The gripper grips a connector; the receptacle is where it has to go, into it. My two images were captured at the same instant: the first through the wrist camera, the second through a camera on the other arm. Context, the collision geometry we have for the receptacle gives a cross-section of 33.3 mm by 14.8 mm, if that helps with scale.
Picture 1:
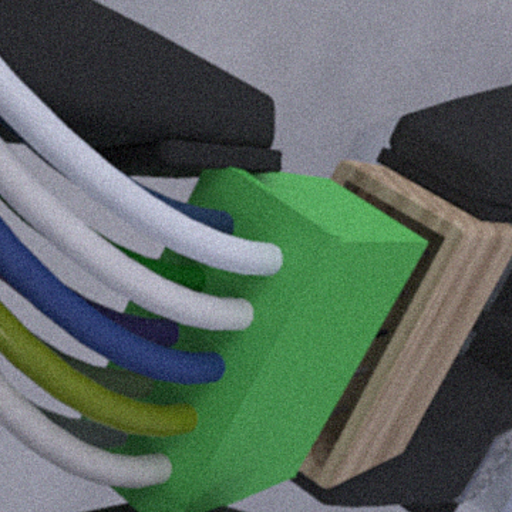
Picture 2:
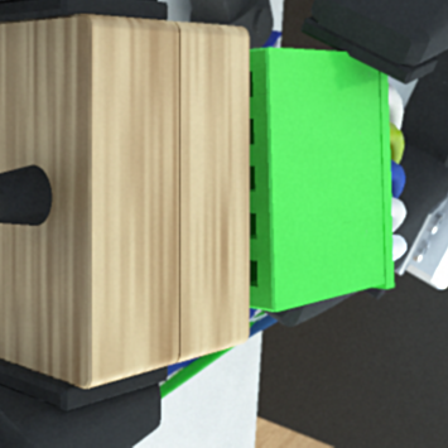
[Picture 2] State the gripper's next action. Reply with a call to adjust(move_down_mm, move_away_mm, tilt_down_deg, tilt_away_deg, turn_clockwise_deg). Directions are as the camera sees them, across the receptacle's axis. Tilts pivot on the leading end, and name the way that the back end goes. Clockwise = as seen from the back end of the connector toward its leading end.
adjust(-0.1, 0.1, 0, 0, -2)

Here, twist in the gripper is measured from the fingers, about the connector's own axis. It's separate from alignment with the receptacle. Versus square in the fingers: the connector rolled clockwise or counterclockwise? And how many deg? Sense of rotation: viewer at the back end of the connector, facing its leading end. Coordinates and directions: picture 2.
31° clockwise
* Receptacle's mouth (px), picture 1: (334, 326)
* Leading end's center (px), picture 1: (312, 329)
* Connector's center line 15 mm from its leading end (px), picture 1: (249, 339)
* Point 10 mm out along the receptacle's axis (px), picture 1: (297, 332)
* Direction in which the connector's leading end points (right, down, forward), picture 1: [0.44, -0.04, 0.90]
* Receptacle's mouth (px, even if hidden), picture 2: (194, 180)
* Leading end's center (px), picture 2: (228, 177)
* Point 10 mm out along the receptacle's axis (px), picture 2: (247, 175)
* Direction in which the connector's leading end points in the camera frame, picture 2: [-0.69, 0.00, -0.72]
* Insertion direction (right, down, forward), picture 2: [-0.69, 0.00, -0.72]
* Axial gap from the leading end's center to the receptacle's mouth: 6 mm
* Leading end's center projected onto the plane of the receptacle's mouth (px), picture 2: (194, 180)
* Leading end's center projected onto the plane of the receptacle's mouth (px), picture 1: (334, 326)
